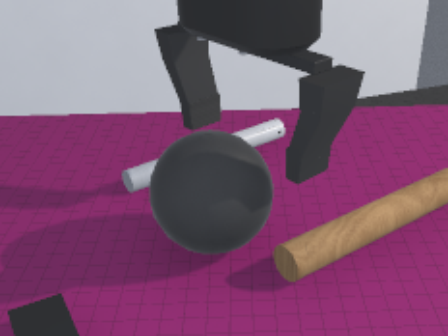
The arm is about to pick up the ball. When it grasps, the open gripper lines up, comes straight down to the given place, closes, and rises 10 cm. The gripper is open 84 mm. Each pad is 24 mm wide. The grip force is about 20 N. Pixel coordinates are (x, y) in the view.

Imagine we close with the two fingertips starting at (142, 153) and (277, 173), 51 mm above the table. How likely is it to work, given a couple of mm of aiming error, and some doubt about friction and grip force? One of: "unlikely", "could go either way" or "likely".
could go either way
